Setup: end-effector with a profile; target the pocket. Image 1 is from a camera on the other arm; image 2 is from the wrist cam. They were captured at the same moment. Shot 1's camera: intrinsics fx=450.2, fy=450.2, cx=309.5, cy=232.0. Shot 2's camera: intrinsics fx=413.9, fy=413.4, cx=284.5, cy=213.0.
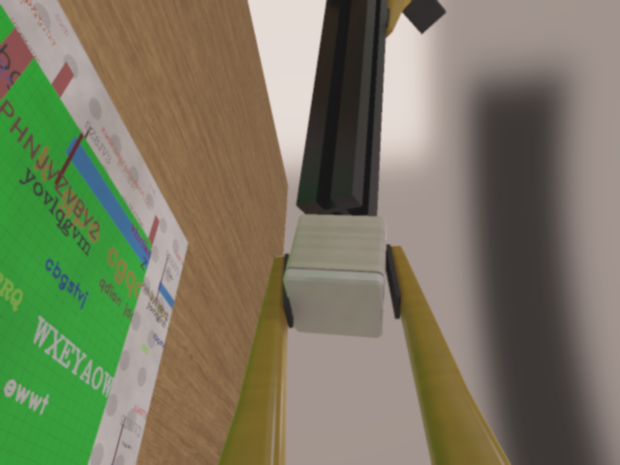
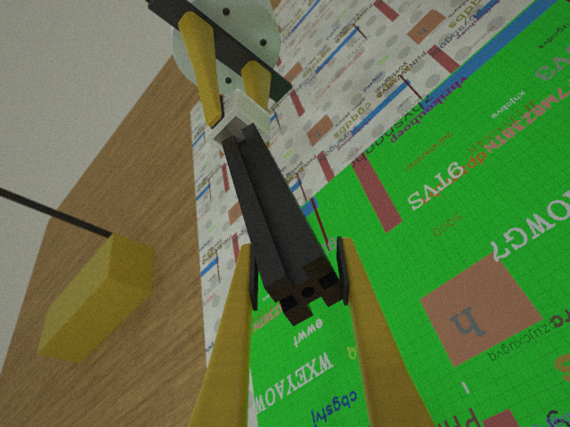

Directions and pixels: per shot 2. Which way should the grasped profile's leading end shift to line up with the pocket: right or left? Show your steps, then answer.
Tip at (246, 147), pocket at (238, 138)
Gap along the axis ≈ 9.9 mm
Pushed straight in, it lands at (247, 137)
Its miss has a component of 8.8 px right
Scale that way ≈ 1.79 px/mm
Offset = 8.8 / 1.79 = 4.9 mm
Answer: Left

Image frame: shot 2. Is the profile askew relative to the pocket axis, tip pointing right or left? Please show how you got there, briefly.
Tip at (246, 147)
50 mm back along its center line: (263, 188)
If it were straight, that would be at (242, 209)
The difference has a component of 19.5 px right
At about 2.23 px/mm, that's 19.5 / 2.23 = 8.7 mm
Its tail end leans asin(8.7 / 50) = 10° that way, so its tip points left
Answer: Left

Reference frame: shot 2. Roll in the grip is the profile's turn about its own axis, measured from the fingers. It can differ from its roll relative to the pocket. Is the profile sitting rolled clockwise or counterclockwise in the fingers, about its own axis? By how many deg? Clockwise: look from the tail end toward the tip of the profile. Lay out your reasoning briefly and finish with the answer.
Across its tip, its midline runs from (230, 156) to (262, 137)
Square in the fingers, that would run from (228, 149) to (264, 144)
So it's rolled about 23° counterclockwise
Answer: 23° counterclockwise

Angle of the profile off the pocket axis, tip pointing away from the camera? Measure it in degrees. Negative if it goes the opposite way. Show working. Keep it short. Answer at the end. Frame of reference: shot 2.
Tip at (246, 147)
50 mm back along its center line: (263, 188)
If it were straight, that would be at (242, 209)
The difference has a component of 19.5 px towards the camera
At about 1.67 px/mm, that's 19.5 / 1.67 = 11.7 mm
Its tail end leans asin(11.7 / 50) = 14° that way, so its tip points away from the camera
Answer: +14

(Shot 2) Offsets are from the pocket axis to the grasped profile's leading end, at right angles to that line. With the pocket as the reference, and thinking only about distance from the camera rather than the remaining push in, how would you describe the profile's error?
Closer to the camera than the target

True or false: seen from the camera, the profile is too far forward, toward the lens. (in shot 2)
True

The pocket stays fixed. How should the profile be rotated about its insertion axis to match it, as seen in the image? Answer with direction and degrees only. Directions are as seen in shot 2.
counterclockwise 21 degrees

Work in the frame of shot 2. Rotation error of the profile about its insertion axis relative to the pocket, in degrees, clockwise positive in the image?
+21

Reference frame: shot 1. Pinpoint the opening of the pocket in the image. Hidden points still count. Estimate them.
(343, 246)

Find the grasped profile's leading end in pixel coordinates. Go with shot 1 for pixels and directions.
(337, 215)

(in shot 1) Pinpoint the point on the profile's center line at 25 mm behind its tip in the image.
(342, 154)

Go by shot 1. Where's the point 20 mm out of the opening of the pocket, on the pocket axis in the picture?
(349, 204)

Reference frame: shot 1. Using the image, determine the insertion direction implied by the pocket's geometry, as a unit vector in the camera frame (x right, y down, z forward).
[-0.15, 0.71, -0.69]

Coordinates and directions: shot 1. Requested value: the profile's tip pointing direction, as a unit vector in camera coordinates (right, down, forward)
[-0.11, 0.88, -0.46]

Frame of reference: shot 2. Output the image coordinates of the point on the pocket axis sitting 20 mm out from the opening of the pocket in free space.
(236, 159)

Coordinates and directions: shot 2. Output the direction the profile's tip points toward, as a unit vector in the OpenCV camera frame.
[-0.23, -0.50, 0.83]

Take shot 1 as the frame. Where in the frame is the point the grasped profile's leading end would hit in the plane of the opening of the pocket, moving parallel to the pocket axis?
(333, 236)
